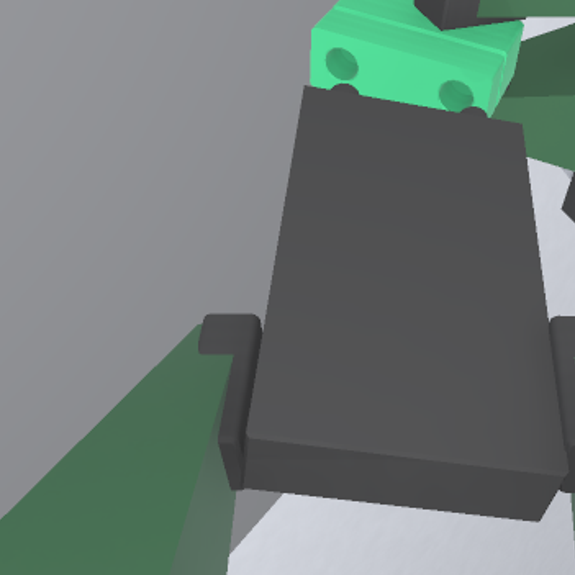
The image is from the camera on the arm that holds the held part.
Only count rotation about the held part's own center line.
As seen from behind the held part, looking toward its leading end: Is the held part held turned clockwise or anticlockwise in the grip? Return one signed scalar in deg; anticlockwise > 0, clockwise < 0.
-11
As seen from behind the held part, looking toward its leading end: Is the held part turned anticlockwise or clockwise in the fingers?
clockwise
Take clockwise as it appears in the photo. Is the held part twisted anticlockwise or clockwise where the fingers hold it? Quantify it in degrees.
11° clockwise
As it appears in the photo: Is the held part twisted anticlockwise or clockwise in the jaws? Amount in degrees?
11° clockwise
